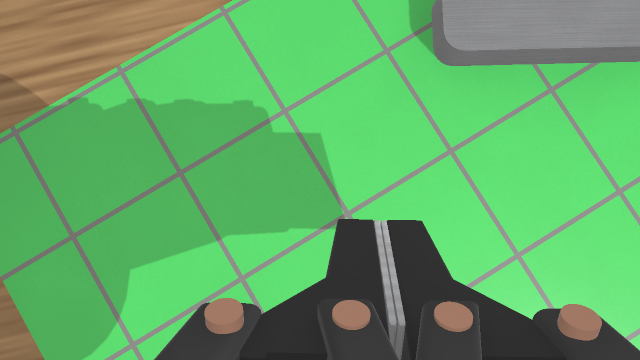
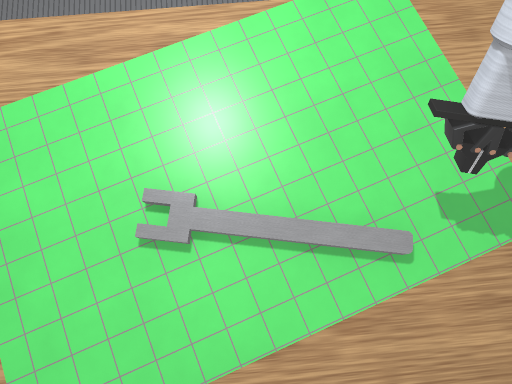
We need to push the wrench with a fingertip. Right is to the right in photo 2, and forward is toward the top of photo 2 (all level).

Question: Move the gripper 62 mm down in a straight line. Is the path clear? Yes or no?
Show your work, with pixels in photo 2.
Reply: Path of the gripper's tip: [464, 165] to [431, 183]
Height above the table: 59 mm to -3 mm
After 53 mm, a finger hits the table at [427, 173].
Answer: No
